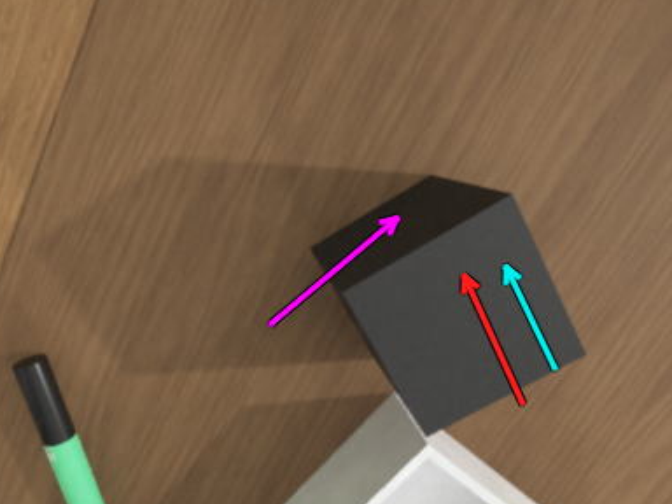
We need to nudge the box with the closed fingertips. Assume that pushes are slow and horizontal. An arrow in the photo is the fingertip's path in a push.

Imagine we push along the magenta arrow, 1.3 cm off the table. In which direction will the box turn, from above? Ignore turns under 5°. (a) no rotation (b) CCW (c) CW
c
